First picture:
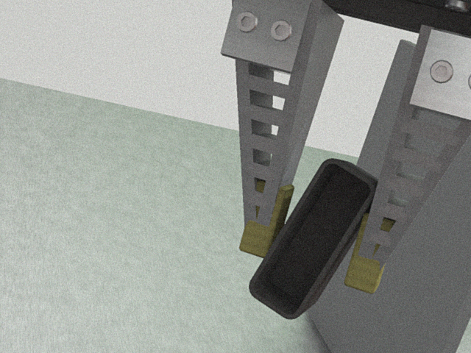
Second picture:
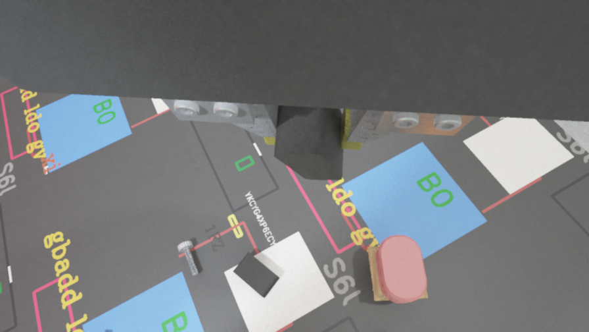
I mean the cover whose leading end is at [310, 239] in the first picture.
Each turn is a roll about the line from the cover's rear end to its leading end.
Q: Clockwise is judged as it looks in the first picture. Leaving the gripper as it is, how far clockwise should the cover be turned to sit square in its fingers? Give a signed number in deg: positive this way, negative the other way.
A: -15
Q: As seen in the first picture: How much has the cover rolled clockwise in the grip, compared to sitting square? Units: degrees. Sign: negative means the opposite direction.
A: 15
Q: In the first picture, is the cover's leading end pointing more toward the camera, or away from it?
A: toward
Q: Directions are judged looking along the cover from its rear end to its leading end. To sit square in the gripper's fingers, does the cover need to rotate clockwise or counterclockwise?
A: clockwise
